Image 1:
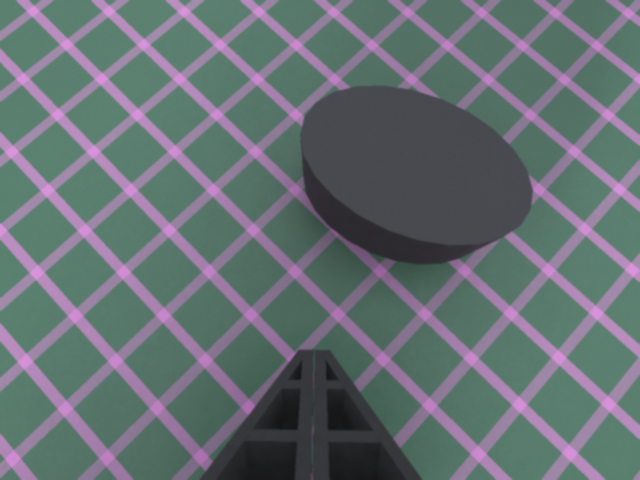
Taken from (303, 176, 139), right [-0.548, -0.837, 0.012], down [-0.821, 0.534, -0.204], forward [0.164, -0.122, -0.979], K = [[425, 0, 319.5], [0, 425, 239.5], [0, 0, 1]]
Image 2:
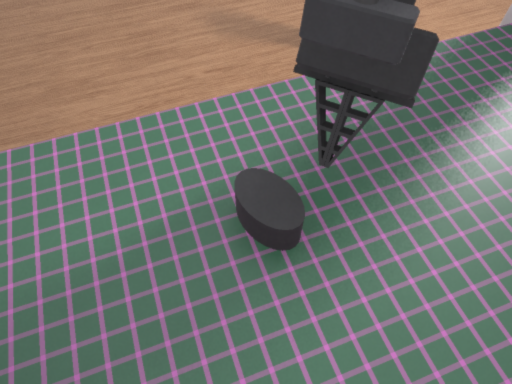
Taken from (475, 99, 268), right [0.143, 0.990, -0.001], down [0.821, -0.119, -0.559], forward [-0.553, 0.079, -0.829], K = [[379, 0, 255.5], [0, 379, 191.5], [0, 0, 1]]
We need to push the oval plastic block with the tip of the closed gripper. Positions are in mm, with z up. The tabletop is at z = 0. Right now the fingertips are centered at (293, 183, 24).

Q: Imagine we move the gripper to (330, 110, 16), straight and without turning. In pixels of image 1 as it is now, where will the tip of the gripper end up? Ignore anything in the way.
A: (444, 135)

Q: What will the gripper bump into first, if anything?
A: The oval plastic block
